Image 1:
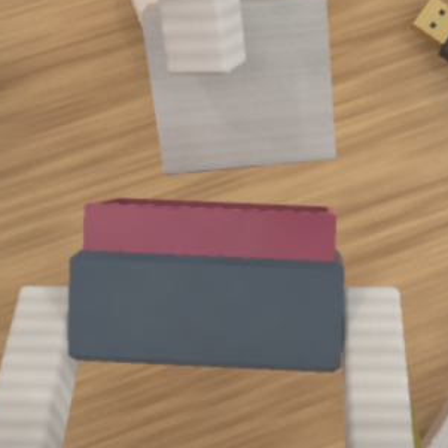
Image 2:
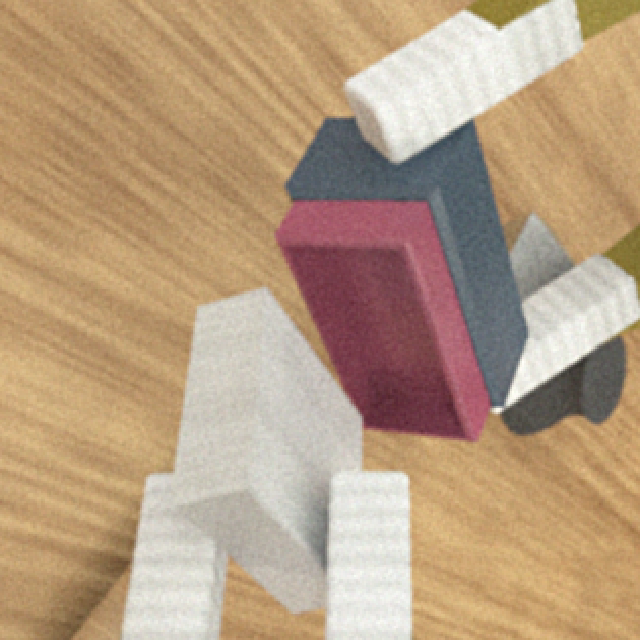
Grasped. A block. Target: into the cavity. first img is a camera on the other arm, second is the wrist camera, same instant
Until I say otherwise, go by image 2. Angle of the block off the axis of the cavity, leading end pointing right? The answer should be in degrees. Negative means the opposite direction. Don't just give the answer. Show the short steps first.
Leading end at (285, 363)
20 mm back along its center line: (275, 498)
If it were straight, that would be at (219, 489)
The difference has a component of 55.3 px right
At about 8.49 px/mm, that's 55.3 / 8.49 = 6.5 mm
Its tail end leans asin(6.5 / 20) = 19° that way, so its leading end points left
=> -19
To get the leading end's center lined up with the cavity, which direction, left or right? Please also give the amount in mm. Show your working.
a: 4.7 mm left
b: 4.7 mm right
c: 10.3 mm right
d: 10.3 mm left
Leading end at (285, 363), cavity at (381, 347)
Gap along the axis ≈ 7.6 mm
Pushed straight in, it lands at (307, 321)
Its miss has a component of 77.4 px left
Scale that way ≈ 7.5 px/mm
Offset = 77.4 / 7.5 = 10.3 mm
=> c
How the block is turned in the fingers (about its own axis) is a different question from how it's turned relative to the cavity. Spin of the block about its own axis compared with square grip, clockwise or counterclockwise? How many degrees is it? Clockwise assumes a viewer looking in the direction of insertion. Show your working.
Across its leading end, its midline runs from (256, 370) to (315, 355)
Square in the fingers, that would run from (252, 363) to (318, 363)
So it's rolled about 21° counterclockwise
=> counterclockwise, 21°
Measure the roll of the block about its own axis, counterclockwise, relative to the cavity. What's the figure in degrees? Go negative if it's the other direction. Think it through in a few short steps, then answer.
Across its leading end, its midline runs from (256, 370) to (315, 355)
Matched to the cavity, that would run from (255, 369) to (316, 357)
So it's rolled about 5° counterclockwise
=> 5
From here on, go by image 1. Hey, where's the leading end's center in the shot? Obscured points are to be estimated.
(250, 159)
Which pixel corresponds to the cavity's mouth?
(217, 205)
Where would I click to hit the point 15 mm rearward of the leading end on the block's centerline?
(241, 75)
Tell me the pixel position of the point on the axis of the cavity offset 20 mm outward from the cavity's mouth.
(222, 81)
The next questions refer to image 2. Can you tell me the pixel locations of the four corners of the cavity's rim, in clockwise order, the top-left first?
(284, 245), (400, 248), (466, 438), (365, 426)
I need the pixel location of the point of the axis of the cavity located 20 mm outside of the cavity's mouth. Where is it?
(325, 468)
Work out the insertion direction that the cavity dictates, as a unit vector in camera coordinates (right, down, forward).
[0.35, -0.71, 0.61]
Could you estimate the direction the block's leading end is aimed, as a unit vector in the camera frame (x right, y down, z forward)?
[0.01, -0.76, 0.65]
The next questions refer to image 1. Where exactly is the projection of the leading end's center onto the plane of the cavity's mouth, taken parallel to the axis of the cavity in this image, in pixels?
(248, 202)
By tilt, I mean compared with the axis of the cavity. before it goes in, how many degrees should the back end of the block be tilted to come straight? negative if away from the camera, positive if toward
-18°
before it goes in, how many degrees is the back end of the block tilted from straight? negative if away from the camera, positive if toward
+18°
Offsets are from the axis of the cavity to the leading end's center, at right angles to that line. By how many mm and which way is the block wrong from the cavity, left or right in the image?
5.2 mm right
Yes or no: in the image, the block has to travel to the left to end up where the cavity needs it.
Yes
